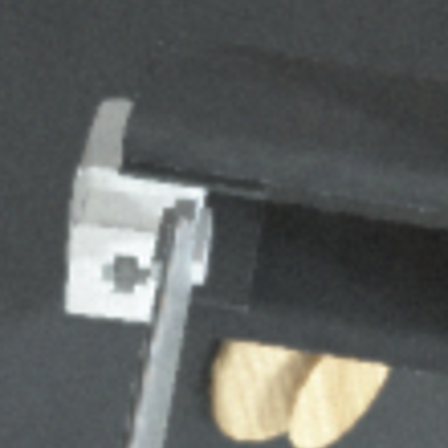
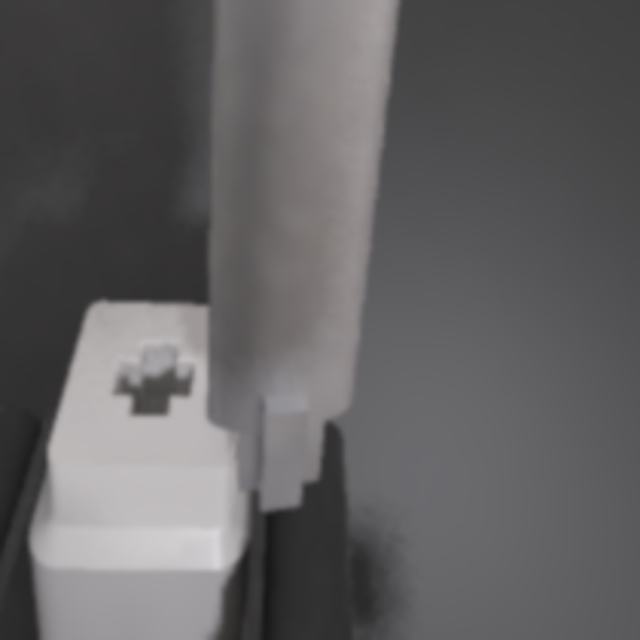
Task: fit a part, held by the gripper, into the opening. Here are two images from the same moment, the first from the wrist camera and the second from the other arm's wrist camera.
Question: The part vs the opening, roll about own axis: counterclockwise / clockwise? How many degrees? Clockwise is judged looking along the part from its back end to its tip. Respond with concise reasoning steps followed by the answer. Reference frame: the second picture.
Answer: Across its tip, its midline runs from (236, 473) to (315, 462)
Matched to the opening, that would run from (236, 467) to (315, 468)
So it's rolled about 8° counterclockwise
Answer: counterclockwise, 8°

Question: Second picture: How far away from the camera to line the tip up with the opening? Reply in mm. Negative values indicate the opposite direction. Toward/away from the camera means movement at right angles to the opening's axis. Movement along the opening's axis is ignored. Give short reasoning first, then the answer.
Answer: The second picture: tip at (276, 467), opening at (155, 377)
The first picture: tip at (188, 216), opening at (124, 275)
Let g be the gap along the axis, d the offset away from the second picture's camera, and s the offset to the right in the second picture
s ≈ 8.1 mm
In the second picture it looks -5.6 mm out along the axis: 0.58 g + 0.81 d - 0.09 s = -5.6
In the first picture it looks 5.0 mm across the axis (right is positive): -0.99 d - 0.14 s = 5.0
Solving: g = 0.3 mm, d = -6.2 mm
Answer: 6.2

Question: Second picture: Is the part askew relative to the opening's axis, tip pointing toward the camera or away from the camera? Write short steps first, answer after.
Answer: Tip at (276, 467)
30 mm back along its center line: (305, 52)
If it were straight, that would be at (317, 63)
The difference has a component of 11.8 px away from the camera
At about 12.55 px/mm, that's 11.8 / 12.55 = 0.9 mm
Its back end leans asin(0.9 / 30) = 2° that way, so its tip points toward the camera
Answer: toward

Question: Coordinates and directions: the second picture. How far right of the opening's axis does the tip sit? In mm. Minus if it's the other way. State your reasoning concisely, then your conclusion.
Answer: Tip at (276, 467), opening at (155, 377)
Gap along the axis ≈ 0.2 mm
Pushed straight in, it lands at (275, 470)
Its miss has a component of 125.3 px right
Scale that way ≈ 15.56 px/mm
Offset = 125.3 / 15.56 = 8.1 mm
Answer: 8.1

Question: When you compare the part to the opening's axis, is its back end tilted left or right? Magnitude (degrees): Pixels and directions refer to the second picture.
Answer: left, 1°

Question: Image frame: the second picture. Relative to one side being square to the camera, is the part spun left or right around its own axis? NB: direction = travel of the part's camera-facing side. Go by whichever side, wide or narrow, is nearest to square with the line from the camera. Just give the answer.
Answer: right
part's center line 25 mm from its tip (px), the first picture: (148, 413)
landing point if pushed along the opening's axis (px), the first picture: (188, 215)
